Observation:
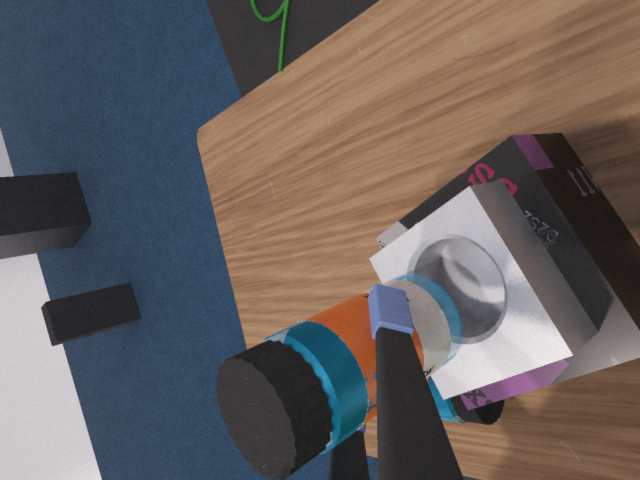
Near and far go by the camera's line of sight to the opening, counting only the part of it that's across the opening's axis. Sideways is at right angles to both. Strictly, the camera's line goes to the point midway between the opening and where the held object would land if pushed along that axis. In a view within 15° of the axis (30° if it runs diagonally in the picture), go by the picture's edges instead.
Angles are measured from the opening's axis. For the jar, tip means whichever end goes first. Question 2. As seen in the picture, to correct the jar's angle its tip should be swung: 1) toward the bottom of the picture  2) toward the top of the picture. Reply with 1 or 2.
1
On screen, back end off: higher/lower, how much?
Lower, 3.1°
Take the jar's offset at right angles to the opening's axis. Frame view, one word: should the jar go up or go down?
up
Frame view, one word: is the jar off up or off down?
down
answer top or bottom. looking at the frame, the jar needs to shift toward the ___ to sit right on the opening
top
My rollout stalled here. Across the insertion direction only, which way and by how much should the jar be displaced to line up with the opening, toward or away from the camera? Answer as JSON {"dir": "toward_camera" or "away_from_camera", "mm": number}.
{"dir": "toward_camera", "mm": 5.3}
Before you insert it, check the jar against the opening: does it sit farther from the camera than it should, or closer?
Farther
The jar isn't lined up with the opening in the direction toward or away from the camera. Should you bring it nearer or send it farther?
Nearer
